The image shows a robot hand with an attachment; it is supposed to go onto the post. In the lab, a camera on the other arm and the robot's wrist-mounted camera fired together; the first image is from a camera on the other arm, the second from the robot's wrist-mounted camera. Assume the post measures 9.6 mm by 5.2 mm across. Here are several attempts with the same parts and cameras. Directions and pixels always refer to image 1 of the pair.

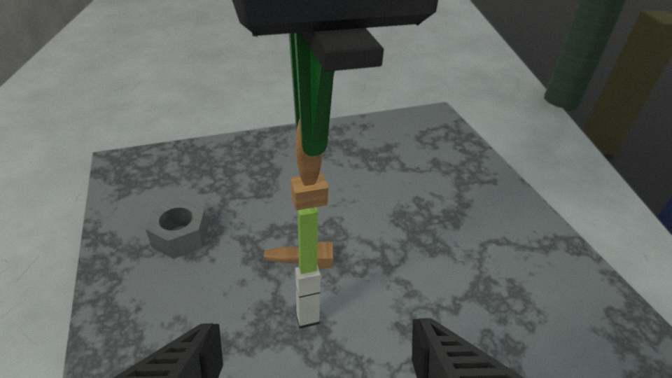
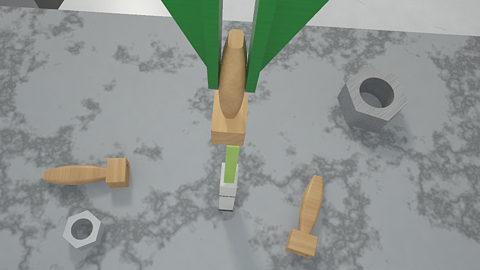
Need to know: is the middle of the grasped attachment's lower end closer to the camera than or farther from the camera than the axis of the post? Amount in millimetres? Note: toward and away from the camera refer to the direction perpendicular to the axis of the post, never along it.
2.3 mm closer
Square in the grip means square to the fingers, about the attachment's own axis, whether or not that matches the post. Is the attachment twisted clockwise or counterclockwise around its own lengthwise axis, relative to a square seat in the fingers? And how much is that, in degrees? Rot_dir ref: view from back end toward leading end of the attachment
0 degrees
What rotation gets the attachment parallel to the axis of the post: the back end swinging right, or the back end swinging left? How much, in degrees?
0 degrees
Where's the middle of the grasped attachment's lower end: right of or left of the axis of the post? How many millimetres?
0.6 mm right
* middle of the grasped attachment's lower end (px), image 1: [309, 200]
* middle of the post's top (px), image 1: [307, 208]
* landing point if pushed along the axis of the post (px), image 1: [309, 211]
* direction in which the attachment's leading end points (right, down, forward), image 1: [-0.04, 0.76, 0.65]

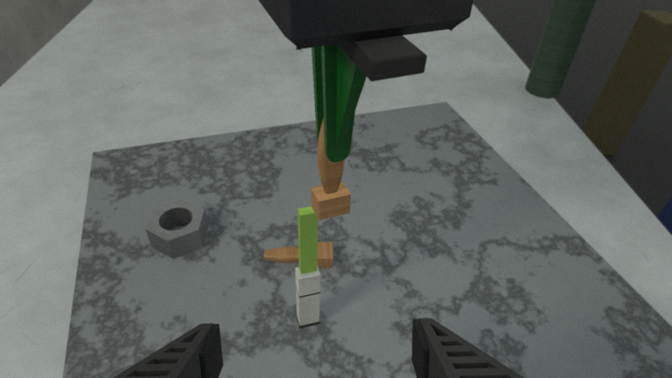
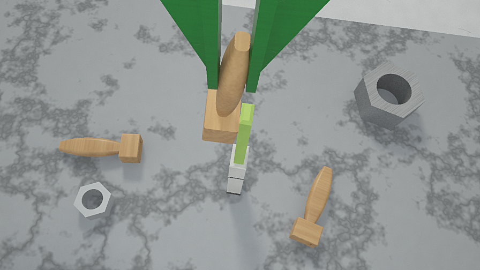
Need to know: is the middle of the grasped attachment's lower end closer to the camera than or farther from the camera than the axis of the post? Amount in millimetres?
6.9 mm closer
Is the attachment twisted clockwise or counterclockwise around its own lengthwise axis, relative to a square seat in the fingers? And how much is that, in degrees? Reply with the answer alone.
0 degrees
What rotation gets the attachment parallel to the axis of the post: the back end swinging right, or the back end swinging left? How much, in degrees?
1 degree right
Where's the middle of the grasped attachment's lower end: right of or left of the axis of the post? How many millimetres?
11.4 mm right
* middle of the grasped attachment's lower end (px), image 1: [330, 210]
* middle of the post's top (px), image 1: [307, 208]
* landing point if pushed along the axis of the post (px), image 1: [330, 218]
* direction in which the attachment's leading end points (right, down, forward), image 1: [-0.01, 0.82, 0.57]

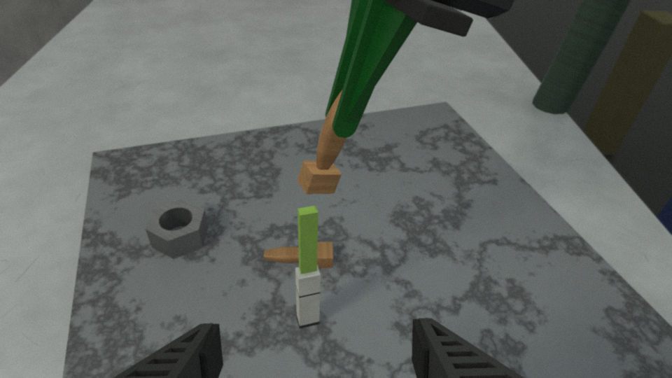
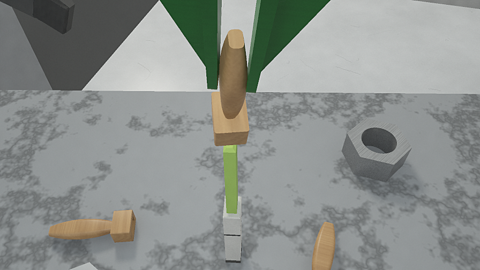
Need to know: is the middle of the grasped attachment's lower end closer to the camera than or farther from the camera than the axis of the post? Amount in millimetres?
1.1 mm farther
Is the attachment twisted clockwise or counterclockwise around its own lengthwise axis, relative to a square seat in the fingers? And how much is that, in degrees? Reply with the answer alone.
10 degrees counterclockwise
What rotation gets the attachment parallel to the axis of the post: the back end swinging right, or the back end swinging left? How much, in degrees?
16 degrees left
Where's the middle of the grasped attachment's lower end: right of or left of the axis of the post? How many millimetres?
3.8 mm right
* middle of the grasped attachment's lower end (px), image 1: [315, 187]
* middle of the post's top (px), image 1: [307, 208]
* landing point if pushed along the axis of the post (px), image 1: [315, 207]
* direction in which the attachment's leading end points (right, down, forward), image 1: [-0.30, 0.82, 0.49]
